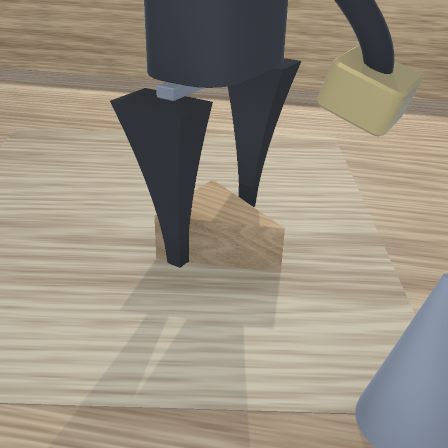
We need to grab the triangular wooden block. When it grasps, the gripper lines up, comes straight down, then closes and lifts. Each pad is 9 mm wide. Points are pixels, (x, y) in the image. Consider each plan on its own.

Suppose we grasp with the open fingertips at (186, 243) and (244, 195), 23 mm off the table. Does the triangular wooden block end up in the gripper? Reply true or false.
true

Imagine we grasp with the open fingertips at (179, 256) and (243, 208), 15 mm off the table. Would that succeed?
Yes.

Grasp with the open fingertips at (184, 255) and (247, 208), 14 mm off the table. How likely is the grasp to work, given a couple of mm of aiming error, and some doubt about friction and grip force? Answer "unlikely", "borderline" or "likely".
likely

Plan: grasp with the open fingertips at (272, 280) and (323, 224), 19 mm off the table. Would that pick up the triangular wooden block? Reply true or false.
false

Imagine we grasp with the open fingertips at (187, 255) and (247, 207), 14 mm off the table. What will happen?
It's held firmly, and lifts cleanly.

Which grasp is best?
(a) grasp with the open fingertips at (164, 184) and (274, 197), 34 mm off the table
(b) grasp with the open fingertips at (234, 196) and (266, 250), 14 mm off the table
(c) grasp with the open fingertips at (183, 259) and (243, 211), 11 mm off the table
(c)

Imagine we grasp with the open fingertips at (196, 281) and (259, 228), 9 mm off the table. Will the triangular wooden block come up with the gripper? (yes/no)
yes
